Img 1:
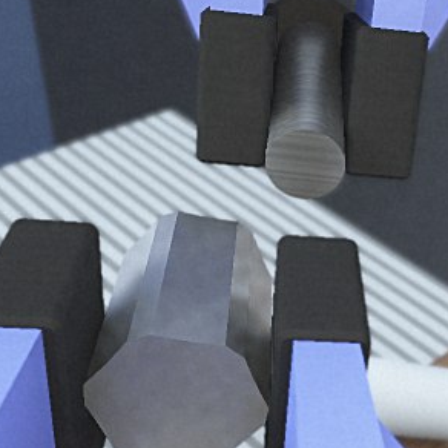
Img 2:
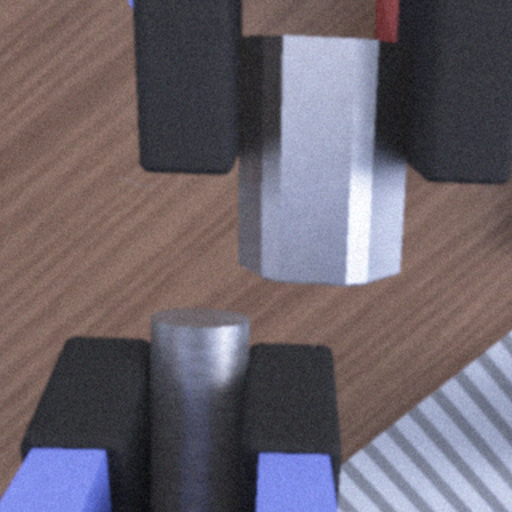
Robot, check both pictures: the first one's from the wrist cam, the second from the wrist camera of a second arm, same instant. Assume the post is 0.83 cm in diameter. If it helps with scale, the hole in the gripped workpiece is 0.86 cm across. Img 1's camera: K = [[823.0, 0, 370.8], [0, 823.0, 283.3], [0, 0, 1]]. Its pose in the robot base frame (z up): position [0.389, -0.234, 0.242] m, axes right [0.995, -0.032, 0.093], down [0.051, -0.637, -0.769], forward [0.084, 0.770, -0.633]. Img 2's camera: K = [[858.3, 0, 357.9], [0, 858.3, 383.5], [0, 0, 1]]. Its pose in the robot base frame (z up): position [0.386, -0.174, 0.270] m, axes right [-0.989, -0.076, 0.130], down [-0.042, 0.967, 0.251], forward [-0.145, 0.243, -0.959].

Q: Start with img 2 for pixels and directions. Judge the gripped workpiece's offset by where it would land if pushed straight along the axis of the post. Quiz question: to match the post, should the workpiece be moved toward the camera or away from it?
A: Toward it
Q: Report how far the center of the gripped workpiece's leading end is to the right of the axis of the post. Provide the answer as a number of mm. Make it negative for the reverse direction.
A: +10.6
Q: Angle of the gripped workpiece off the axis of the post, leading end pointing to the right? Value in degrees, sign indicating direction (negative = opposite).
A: +2
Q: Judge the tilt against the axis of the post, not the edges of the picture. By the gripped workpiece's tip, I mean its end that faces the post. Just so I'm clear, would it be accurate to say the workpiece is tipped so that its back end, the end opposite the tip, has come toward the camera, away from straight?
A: Yes
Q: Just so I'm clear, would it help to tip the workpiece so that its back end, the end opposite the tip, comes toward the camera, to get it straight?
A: No
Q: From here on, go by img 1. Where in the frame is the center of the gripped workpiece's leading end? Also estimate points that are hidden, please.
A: (198, 272)
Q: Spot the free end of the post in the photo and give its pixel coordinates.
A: (305, 165)
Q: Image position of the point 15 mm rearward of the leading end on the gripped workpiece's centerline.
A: (184, 361)
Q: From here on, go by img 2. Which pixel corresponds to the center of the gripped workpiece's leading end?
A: (319, 268)
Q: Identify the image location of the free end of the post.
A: (200, 317)
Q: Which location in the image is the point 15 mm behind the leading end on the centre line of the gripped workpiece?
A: (324, 110)
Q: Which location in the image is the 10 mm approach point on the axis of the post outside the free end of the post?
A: (202, 197)
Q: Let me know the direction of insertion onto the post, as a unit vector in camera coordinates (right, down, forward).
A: [-0.07, 0.96, 0.27]
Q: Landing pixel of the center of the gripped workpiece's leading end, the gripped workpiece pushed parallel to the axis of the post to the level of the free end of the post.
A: (317, 297)
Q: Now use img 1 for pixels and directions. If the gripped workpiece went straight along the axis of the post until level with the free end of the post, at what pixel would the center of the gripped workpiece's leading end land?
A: (201, 256)
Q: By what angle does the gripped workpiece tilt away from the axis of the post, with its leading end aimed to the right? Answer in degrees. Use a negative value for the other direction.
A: -1
